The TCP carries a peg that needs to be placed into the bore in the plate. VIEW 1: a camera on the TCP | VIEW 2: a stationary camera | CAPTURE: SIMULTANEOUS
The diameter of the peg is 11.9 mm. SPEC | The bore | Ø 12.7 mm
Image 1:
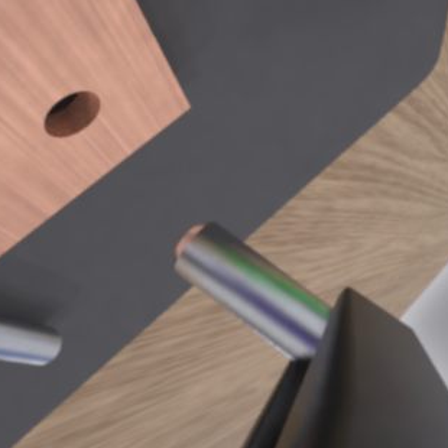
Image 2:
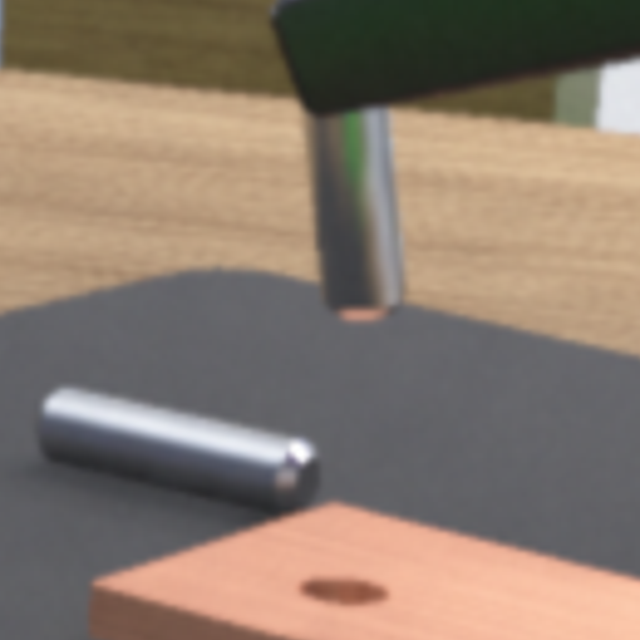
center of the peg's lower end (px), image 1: [188, 240]
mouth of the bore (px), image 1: [73, 114]
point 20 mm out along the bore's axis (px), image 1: [128, 175]
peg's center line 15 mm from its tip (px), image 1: [249, 286]
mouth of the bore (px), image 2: [344, 591]
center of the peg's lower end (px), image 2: [366, 310]
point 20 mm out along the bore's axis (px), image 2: [354, 451]
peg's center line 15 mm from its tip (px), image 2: [355, 206]
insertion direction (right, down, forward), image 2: [-0.07, 0.98, 0.19]
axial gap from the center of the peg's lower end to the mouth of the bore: 3.98 cm
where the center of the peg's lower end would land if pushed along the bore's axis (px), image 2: [345, 591]
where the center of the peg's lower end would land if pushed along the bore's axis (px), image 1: [72, 114]
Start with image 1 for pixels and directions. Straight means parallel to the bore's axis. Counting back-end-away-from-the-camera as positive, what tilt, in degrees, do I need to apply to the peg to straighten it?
-5 degrees
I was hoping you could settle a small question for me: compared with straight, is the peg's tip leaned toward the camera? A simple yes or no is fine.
Yes
